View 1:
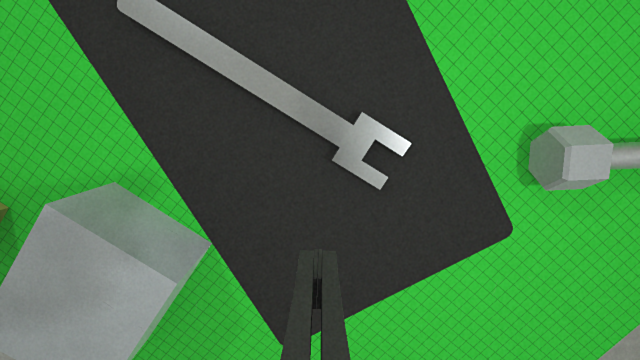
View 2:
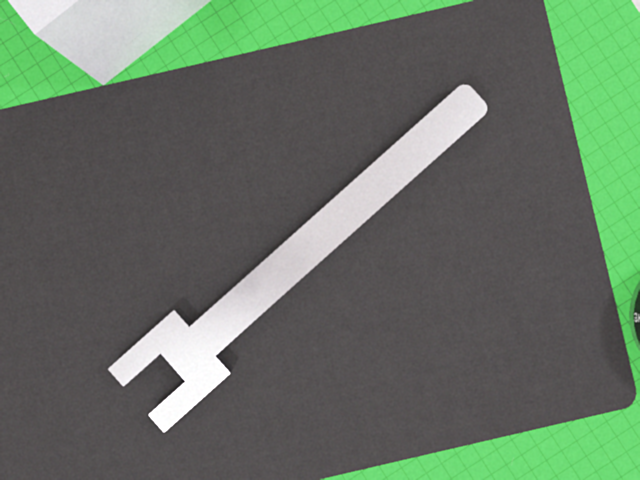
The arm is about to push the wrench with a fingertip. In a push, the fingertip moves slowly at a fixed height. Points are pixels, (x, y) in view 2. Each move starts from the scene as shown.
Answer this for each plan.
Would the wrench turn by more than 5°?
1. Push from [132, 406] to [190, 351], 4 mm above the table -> No.
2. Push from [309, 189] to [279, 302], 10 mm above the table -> No.
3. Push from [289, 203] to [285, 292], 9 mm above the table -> No.
